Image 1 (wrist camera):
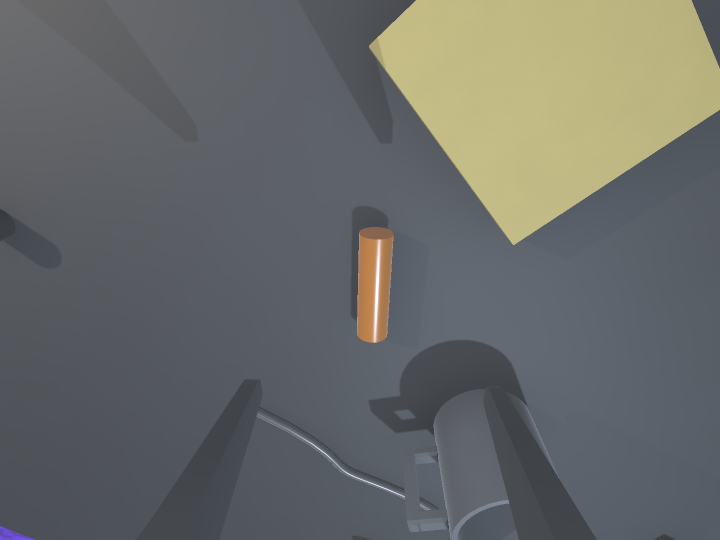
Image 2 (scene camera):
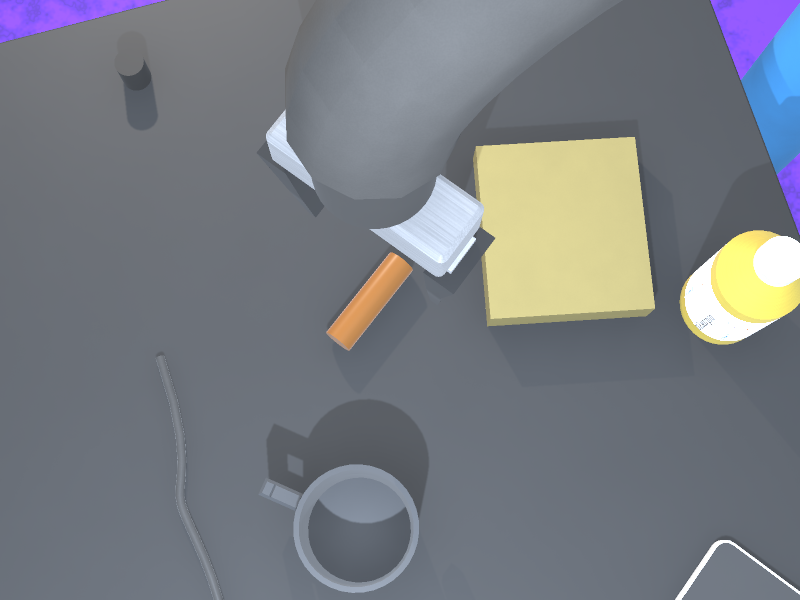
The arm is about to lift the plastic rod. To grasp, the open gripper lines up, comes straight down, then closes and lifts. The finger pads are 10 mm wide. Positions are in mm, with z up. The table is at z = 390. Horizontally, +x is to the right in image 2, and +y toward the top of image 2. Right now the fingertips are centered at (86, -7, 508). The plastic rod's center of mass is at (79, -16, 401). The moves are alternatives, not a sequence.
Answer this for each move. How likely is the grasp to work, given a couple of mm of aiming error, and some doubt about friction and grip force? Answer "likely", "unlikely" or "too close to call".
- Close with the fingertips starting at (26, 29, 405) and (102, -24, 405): too close to call
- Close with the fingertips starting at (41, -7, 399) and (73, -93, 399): unlikely
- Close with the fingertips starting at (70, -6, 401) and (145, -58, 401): likely
